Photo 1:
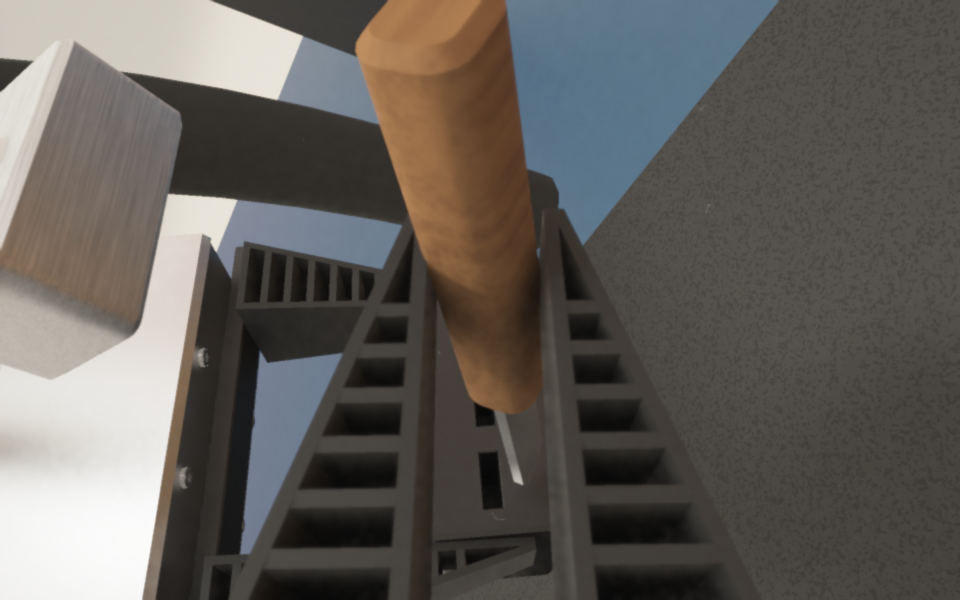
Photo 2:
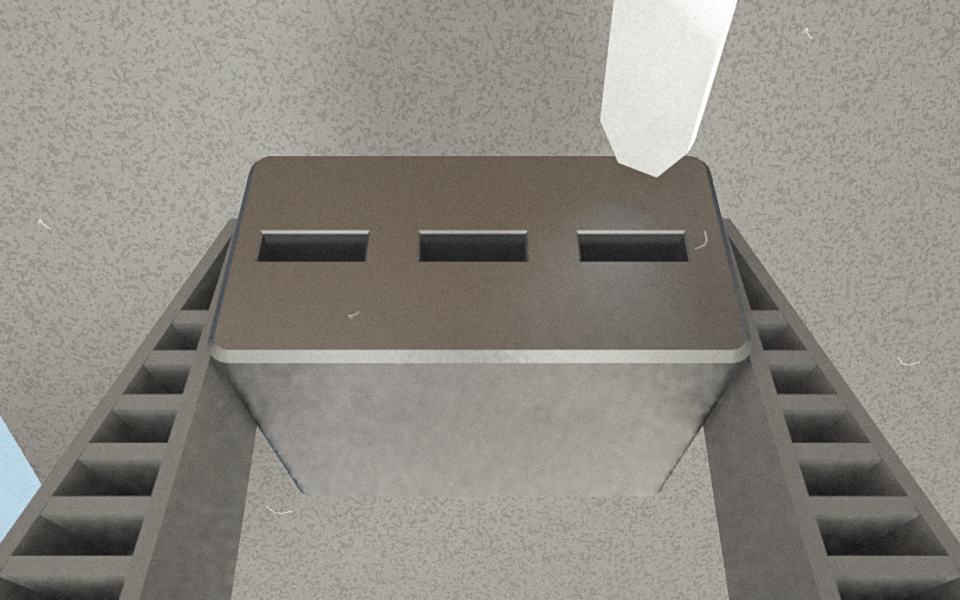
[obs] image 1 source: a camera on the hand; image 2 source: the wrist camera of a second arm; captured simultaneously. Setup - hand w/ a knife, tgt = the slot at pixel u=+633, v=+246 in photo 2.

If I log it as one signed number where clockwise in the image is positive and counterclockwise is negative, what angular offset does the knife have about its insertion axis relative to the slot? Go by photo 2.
29°
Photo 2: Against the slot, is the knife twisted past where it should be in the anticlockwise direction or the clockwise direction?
clockwise
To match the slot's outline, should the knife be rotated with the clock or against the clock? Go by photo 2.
against
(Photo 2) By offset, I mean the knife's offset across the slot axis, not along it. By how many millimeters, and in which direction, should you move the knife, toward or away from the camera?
10.0 mm toward the camera
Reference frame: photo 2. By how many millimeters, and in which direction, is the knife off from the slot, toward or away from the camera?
10.0 mm away from the camera
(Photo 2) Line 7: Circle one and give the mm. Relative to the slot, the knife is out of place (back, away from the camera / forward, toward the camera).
Back, away from the camera, 10.0 mm
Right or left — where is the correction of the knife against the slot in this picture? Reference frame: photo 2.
Right
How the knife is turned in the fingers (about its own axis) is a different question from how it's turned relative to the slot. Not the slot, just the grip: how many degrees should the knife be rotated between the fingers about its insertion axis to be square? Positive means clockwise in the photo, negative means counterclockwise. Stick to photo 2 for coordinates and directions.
-26°
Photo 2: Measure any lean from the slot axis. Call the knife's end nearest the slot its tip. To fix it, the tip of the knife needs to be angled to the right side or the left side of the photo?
It needs to be angled to the left side.
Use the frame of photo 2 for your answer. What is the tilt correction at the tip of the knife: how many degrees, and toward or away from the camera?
8° toward the camera
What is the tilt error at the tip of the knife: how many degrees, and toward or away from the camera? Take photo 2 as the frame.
8° away from the camera
